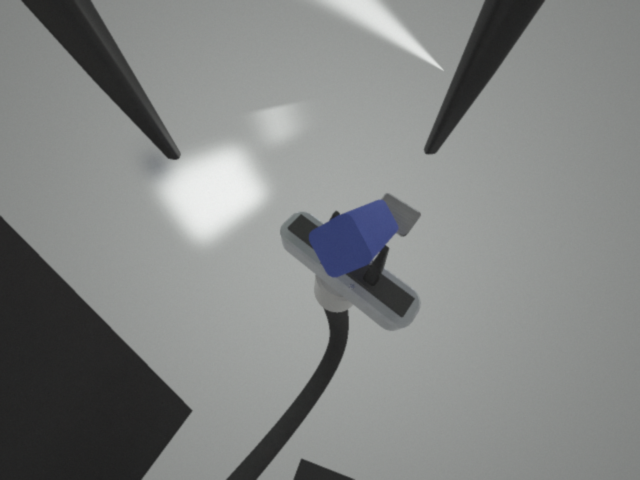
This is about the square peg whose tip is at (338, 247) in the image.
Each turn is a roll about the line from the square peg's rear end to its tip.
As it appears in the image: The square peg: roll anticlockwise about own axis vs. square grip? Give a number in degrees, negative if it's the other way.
-28
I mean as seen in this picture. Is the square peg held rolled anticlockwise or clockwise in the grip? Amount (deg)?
clockwise, 28°
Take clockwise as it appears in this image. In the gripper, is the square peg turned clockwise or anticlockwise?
clockwise
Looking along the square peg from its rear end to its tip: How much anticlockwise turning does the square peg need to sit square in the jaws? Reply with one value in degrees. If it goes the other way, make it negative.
-28
